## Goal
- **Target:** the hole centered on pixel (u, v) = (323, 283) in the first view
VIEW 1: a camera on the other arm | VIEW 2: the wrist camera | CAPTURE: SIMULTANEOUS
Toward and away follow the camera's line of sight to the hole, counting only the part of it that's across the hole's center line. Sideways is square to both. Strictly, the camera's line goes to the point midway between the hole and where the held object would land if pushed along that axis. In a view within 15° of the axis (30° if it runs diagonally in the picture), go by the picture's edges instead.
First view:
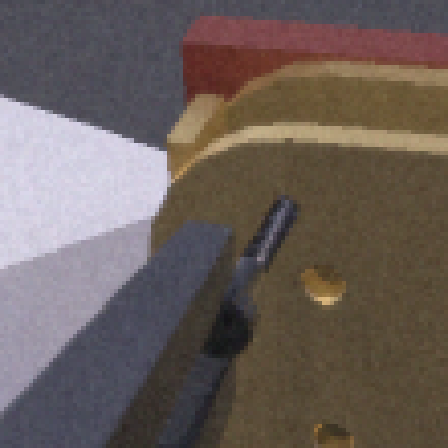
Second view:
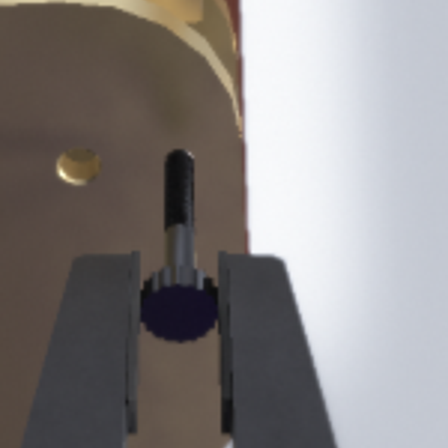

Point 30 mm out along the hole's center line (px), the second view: [62, 365]
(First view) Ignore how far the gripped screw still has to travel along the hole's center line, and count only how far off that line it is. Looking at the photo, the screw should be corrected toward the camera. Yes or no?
No
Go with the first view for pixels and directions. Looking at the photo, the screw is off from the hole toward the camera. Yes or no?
Yes
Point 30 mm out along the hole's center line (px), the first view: [237, 443]
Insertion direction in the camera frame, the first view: [0.30, -0.41, 0.86]
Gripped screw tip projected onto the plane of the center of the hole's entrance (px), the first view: [295, 193]
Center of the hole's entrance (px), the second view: [79, 166]
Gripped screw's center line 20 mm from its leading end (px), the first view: [227, 309]
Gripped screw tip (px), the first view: [286, 208]
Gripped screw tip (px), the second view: [179, 160]
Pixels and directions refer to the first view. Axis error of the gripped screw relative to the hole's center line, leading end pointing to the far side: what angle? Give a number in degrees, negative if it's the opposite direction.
0
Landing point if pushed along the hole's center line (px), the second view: [179, 142]
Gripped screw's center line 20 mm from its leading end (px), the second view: [179, 288]
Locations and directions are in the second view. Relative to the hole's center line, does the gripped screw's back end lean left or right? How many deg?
0°
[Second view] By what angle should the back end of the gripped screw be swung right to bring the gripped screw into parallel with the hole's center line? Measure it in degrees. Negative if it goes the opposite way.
0
